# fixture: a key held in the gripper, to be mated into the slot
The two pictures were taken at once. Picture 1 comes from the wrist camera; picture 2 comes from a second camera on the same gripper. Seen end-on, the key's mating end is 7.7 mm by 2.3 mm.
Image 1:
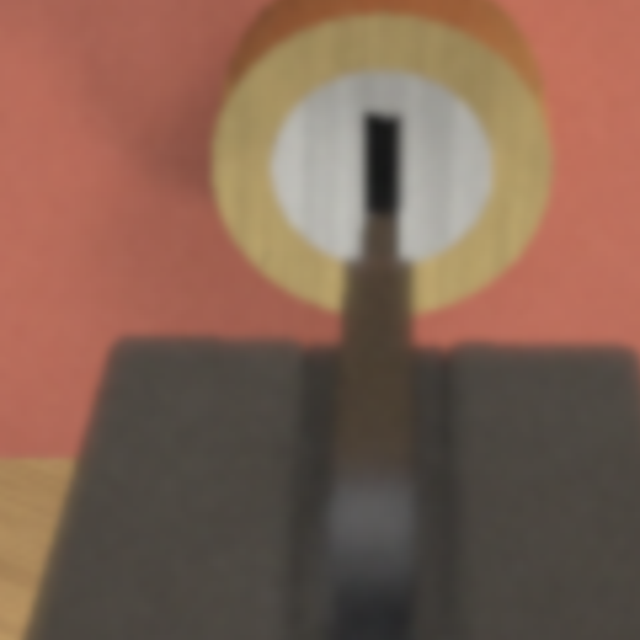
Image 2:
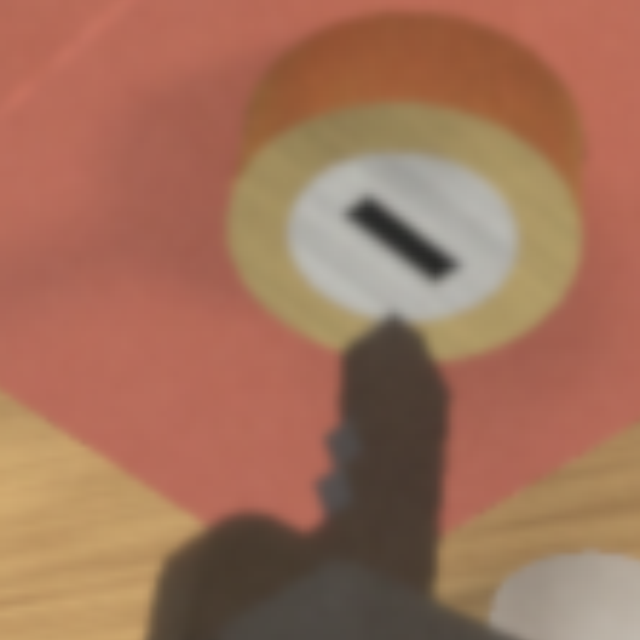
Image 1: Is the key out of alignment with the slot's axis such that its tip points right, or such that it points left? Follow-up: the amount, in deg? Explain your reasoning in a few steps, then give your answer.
Tip at x=381, y=232
30 mm back along its center line: x=372, y=539
If it were straight, that would be at x=375, y=539
The difference has a component of 2.3 px left
At about 21.23 px/mm, that's 2.3 / 21.23 = 0.1 mm
Its back end leans asin(0.1 / 30) = 0° that way
Answer: 0°
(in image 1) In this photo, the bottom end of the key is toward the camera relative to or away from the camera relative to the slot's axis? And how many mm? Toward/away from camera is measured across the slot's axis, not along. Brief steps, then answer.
Image 1: tip at x=381, y=232, slot at x=382, y=170
Image 2: tip at x=393, y=330, slot at x=402, y=239
Let g be the gap along the axis, d the offset away from image 1's camera, and s the offset to the right in image 1
s ≈ 0.0 mm
In image 1 it looks 3.7 mm out along the axis: 0.46 g + 0.89 d = 3.7
In image 2 it looks 5.3 mm out along the axis: 0.68 g + 0.47 d - 0.56 s = 5.3
Solving: g = 7.7 mm, d = 0.2 mm
Answer: 0.2 mm away
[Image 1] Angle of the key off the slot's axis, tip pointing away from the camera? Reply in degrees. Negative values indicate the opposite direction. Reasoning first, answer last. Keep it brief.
Tip at x=381, y=232
30 mm back along its center line: x=372, y=539
If it were straight, that would be at x=375, y=539
The difference has a component of 0.1 px away from the camera
At about 17.25 px/mm, that's 0.1 / 17.25 = 0.0 mm
Its back end leans asin(0.0 / 30) = 0° that way
Answer: 0
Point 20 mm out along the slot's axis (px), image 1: x=379, y=338
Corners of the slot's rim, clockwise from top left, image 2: x=339, y=213, x=368, y=192, x=464, y=264, x=434, y=284
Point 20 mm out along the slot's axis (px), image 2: x=376, y=485
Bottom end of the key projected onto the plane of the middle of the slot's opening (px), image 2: x=403, y=240
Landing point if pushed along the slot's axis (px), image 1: x=382, y=171
